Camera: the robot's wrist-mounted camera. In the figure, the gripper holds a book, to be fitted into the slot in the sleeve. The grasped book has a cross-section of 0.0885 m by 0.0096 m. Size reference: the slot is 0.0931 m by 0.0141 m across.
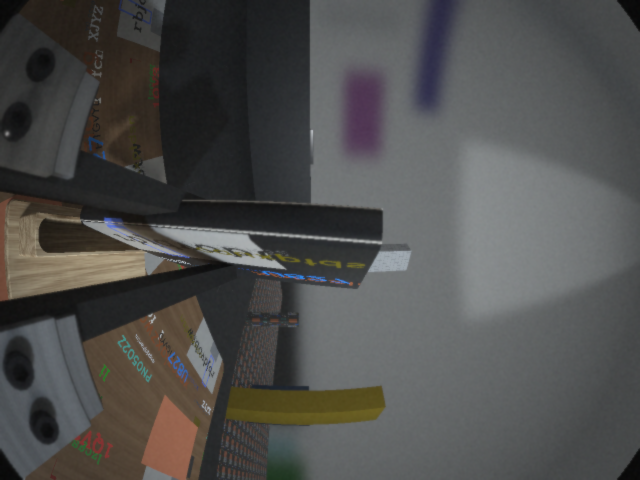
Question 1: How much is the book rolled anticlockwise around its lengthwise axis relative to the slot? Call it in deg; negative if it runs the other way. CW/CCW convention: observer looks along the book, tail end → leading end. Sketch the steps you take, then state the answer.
Across its leading end, its midline runs from (144, 251) to (149, 234)
Matched to the slot, that would run from (146, 251) to (147, 233)
So it's rolled about 16° clockwise
Answer: -16

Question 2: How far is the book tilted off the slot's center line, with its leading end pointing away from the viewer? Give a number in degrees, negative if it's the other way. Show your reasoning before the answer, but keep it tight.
If it were straight, the book would be seen about 50° from end-on
It's seen about 41° from end-on
Its tail end leans 50 - 41 = 9° toward the viewer, so its leading end points away from the viewer
Answer: 9

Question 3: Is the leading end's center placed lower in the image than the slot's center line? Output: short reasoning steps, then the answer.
Leading end at (146, 242), slot at (112, 237)
Gap along the axis ≈ 15.2 mm
Pushed straight in, it lands at (128, 242)
Its miss has a component of 6.0 px toward the bottom of the picture
Scale that way ≈ 1.88 px/mm
Offset = 6.0 / 1.88 = 3.2 mm
Answer: Yes

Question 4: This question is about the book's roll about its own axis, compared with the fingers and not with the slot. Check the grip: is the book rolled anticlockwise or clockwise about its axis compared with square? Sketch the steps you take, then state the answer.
Across its leading end, its midline runs from (144, 251) to (149, 234)
Square in the fingers, that would run from (146, 251) to (147, 233)
So it's rolled about 17° clockwise
Answer: Clockwise

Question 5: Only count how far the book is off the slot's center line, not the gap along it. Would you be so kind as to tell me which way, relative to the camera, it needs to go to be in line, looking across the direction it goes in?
Toward the camera
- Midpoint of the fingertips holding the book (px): (222, 244)
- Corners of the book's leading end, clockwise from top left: (86, 200), (192, 254), (189, 268), (78, 222)
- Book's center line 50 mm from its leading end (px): (222, 252)
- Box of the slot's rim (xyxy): [39, 217, 160, 253]
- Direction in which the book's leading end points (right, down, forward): [-0.99, -0.08, 0.13]
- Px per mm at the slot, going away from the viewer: 1.3
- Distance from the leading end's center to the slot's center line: 13.0 mm
